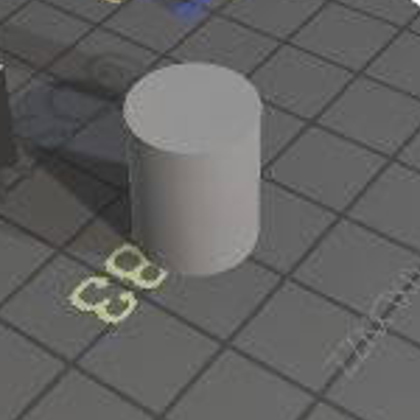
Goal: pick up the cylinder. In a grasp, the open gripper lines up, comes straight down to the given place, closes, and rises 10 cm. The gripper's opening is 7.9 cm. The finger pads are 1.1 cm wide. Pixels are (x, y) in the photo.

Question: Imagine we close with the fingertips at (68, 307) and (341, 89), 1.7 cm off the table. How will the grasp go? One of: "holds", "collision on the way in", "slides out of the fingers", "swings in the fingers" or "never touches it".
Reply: holds
